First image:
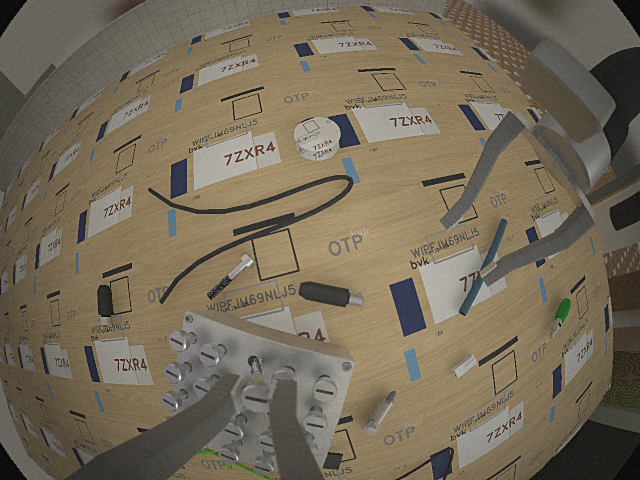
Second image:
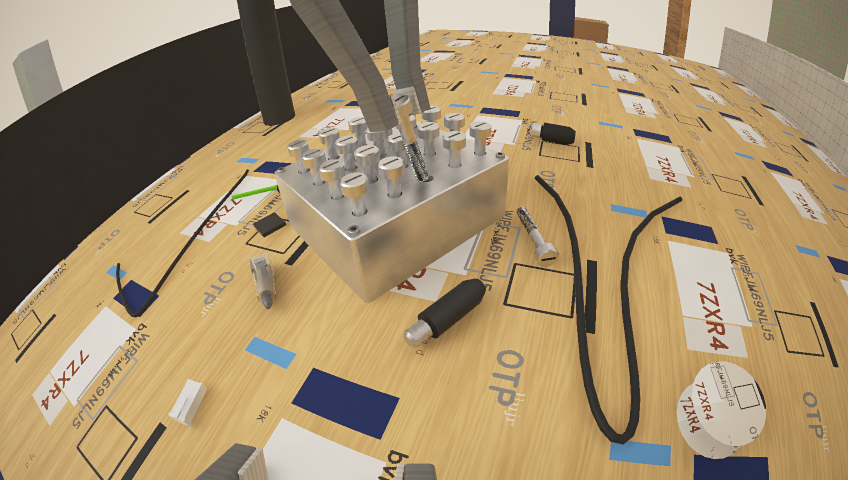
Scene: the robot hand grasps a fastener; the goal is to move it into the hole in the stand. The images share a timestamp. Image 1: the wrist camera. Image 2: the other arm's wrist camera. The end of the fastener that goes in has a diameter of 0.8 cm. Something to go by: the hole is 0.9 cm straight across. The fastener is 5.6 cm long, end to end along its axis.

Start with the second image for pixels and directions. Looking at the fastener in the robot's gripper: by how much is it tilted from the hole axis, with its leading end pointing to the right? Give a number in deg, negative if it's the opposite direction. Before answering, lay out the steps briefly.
Leading end at (422, 177)
50 mm back along its center line: (399, 109)
If it were straight, that would be at (416, 100)
The difference has a component of 18.1 px to the left
At about 1.83 px/mm, that's 18.1 / 1.83 = 9.9 mm
Its back end leans asin(9.9 / 50) = 11° that way, so its leading end points to the right
=> 11
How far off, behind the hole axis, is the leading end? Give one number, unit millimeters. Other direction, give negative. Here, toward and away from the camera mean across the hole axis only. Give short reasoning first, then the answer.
The second image: leading end at (422, 177), hole at (426, 178)
The first image: leading end at (258, 362), hole at (253, 361)
Let g be the gap along the axis, d the offset away from the second image's camera, and s the offset to the right in the second image
s ≈ -2.4 mm
In the second image it looks 0.6 mm out along the axis: 0.87 g + 0.5 d = 0.6
In the first image it looks -1.7 mm out along the axis: 0.38 g + 0.92 d - 0.09 s = -1.7
Solving: g = 2.5 mm, d = -3.1 mm
=> -3.1
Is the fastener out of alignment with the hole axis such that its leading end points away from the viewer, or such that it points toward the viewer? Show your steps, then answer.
If it were straight, the fastener would be seen about 60° from end-on
It's seen about 52° from end-on
Its back end leans 60 - 52 = 8° toward the viewer, so its leading end points away from the viewer
=> Away
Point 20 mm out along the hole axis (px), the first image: (244, 369)
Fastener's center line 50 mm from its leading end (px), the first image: (256, 394)
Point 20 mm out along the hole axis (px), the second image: (424, 150)
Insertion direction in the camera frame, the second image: [0.06, 0.77, 0.63]
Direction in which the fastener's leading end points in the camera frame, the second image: [0.25, 0.64, 0.73]
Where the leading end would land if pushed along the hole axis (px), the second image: (422, 181)
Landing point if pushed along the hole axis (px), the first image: (258, 362)
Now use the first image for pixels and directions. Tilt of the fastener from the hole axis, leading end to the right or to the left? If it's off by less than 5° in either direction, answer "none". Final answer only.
Left
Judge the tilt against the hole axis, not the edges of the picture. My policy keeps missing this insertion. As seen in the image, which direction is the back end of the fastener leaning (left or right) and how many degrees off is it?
Right, 14 degrees
